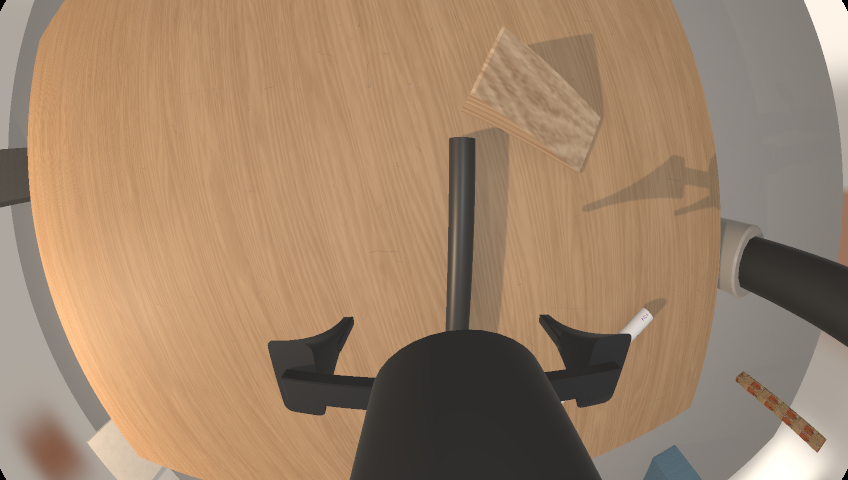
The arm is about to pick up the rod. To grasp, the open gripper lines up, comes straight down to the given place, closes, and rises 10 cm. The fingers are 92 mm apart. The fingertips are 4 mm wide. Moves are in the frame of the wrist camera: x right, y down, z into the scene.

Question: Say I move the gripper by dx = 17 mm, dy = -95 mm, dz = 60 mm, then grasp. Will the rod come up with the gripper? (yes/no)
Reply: yes
